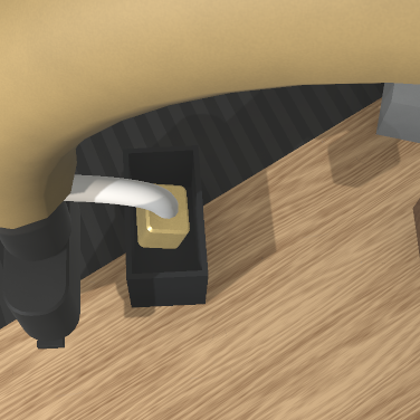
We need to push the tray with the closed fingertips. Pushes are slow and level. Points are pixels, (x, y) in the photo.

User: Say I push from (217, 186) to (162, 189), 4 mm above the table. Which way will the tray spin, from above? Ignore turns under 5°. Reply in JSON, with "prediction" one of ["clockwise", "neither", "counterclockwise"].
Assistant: {"prediction": "counterclockwise"}
